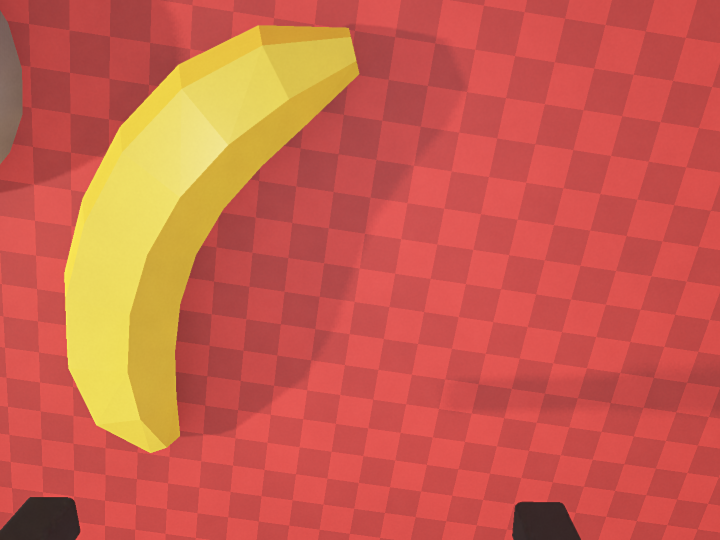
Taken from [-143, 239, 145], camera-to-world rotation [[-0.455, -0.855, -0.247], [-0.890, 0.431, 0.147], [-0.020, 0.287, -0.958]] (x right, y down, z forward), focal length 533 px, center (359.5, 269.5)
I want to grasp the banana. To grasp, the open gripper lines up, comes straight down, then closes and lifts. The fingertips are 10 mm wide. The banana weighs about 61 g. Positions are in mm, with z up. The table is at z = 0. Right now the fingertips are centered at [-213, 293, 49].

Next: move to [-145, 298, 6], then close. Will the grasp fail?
No.

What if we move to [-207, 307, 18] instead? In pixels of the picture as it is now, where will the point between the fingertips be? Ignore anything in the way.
[256, 440]
